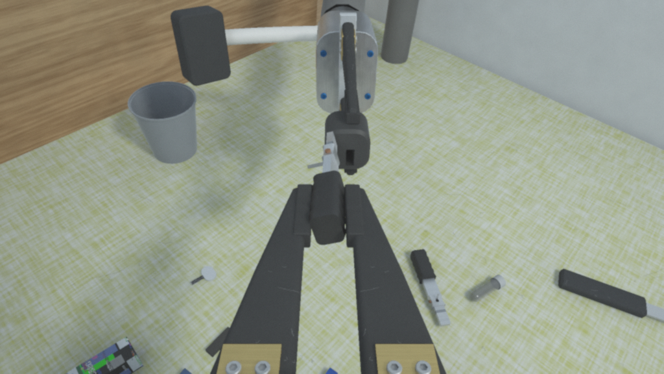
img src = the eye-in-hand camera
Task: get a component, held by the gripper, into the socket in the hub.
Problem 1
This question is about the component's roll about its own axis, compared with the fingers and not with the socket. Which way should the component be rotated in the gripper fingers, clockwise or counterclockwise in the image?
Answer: Clockwise
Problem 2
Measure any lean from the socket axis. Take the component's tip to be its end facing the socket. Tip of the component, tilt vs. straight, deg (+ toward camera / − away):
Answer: -3°
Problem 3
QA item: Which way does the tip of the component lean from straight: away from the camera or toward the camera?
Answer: The tip leans 3° away from the camera.
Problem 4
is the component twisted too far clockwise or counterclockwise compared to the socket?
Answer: counterclockwise
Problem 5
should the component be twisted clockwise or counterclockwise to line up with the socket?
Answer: clockwise
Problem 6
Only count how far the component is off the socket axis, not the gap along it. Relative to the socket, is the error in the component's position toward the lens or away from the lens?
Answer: Toward the lens
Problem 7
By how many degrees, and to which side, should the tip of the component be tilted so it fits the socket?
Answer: 2° to the left
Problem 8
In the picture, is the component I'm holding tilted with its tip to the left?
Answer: No
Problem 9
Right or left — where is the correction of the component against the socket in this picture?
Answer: Right
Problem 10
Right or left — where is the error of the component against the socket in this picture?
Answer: Left
